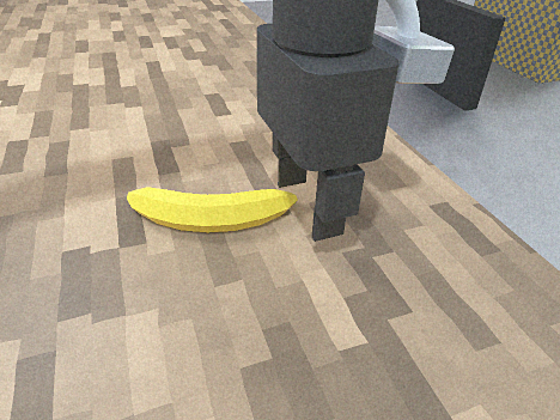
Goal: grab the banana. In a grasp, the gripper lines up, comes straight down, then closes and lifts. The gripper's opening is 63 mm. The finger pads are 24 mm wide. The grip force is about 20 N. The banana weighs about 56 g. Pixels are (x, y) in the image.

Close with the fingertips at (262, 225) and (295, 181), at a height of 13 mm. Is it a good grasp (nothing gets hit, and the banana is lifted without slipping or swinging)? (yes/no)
no
